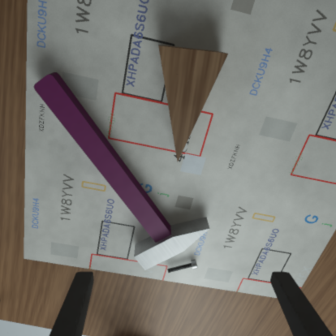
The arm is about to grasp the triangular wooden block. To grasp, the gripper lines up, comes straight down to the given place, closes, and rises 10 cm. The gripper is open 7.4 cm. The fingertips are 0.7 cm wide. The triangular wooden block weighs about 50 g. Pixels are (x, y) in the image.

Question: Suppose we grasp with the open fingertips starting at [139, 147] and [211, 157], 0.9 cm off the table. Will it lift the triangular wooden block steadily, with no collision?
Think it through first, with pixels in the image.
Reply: Way in: clear.
The fingers overlap it by 2.1 cm from their tips.
Width at the pads: 0.2 cm
Once gripped, the pads press on it about 15° from head-on.
Weight: about 50 g
Center of mass: [186, 88], 6.3 cm horizontally from the middle of where it's gripped
The pads can hold that.
Answer: Yes
